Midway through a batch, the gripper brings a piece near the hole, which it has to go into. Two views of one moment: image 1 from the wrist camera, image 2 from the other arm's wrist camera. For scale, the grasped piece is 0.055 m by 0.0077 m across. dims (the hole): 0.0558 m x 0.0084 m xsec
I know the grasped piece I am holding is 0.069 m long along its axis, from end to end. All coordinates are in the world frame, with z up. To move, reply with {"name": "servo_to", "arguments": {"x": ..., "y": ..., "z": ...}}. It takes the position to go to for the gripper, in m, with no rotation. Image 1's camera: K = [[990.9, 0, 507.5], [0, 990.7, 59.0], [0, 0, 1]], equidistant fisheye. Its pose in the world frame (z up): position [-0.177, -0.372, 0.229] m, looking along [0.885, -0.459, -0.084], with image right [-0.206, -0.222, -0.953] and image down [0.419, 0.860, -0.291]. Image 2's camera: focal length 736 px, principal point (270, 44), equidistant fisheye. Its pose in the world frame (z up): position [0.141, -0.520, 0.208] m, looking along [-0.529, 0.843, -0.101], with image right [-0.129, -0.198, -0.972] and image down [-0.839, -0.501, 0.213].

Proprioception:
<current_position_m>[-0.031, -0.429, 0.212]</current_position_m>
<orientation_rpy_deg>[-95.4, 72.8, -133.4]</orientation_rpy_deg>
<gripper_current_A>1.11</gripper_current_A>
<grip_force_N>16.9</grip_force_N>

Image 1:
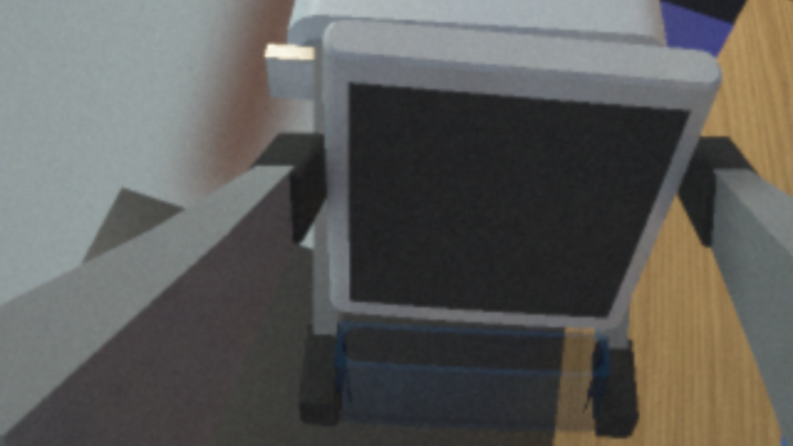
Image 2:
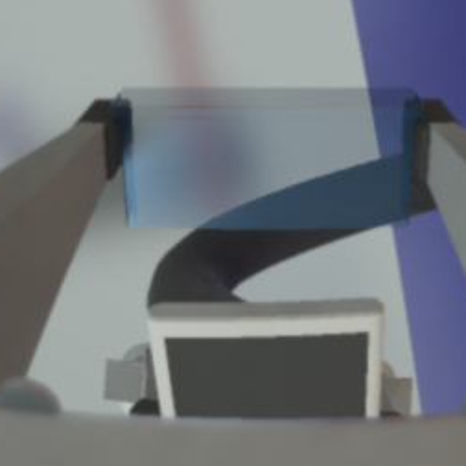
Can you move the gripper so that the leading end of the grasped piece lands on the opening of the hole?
{"name": "servo_to", "arguments": {"x": -0.005, "y": -0.425, "z": 0.207}}
